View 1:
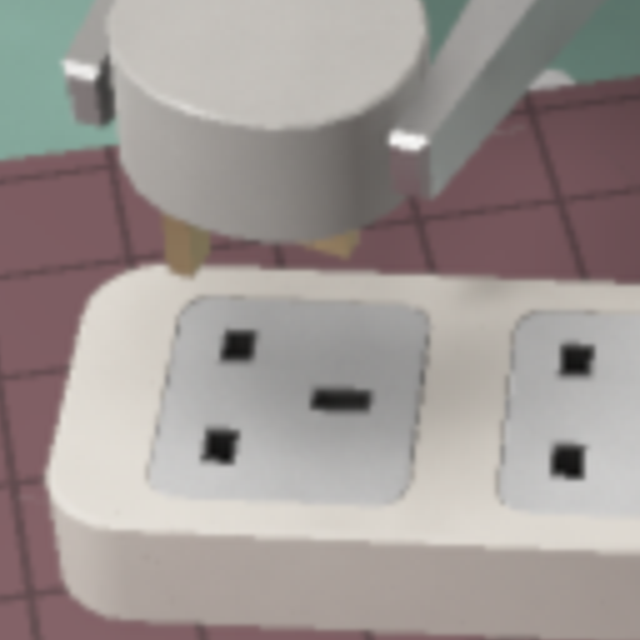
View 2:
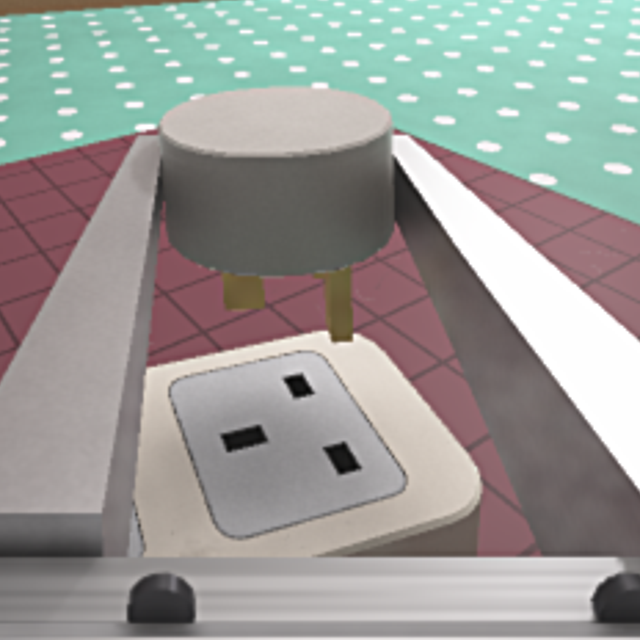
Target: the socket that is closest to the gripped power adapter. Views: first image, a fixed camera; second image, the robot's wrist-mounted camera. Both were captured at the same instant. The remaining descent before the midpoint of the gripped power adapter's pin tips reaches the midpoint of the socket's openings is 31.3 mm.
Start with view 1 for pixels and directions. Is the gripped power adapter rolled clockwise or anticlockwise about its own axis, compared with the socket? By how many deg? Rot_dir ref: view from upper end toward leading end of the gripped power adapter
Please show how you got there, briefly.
Across its leading end, its midline runs from (207, 211) to (353, 251)
Matched to the socket, that would run from (201, 226) to (358, 236)
So it's rolled about 16° clockwise
Final answer: 16° clockwise

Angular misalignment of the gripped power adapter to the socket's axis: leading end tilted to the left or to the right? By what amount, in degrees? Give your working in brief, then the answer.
Leading end at (280, 231)
30 mm back along its center line: (271, 74)
If it were straight, that would be at (266, 68)
The difference has a component of 3.8 px to the right
At about 7.21 px/mm, that's 3.8 / 7.21 = 0.5 mm
Its upper end leans asin(0.5 / 30) = 1° that way, so its leading end points to the left
Final answer: 1° left

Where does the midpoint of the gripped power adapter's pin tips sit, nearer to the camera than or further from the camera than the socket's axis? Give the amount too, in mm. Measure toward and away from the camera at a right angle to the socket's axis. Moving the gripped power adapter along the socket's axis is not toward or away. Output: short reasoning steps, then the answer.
View 1: leading end at (280, 231), socket at (292, 397)
View 2: leading end at (281, 303), socket at (277, 429)
Let g be the gap along the axis, d the offset away from view 1's camera, and s the offset to the right in view 1
s ≈ 0.2 mm
In view 1 it looks 24.2 mm out along the axis: 0.73 g + 0.69 d = 24.2
In view 2 it looks 22.2 mm out along the axis: 0.75 g - 0.56 d - 0.34 s = 22.2
Solving: g = 31.2 mm, d = 2.0 mm
Final answer: 2.0 mm further

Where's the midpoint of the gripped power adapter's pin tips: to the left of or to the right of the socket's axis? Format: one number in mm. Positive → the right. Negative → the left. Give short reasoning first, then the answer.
Leading end at (280, 231), socket at (292, 397)
Gap along the axis ≈ 31.3 mm
Pushed straight in, it lands at (292, 387)
Its miss has a component of 1.6 px to the right
Scale that way ≈ 6.61 px/mm
Offset = 1.6 / 6.61 = 0.2 mm
Final answer: 0.2

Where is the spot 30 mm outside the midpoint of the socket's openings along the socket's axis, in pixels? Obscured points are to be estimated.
(279, 248)

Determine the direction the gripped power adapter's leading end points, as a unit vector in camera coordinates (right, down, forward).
[-0.04, 0.64, 0.77]

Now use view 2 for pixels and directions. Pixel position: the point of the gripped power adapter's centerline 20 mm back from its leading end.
(277, 209)

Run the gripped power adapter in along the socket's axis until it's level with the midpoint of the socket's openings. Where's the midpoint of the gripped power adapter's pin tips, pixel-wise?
(282, 437)
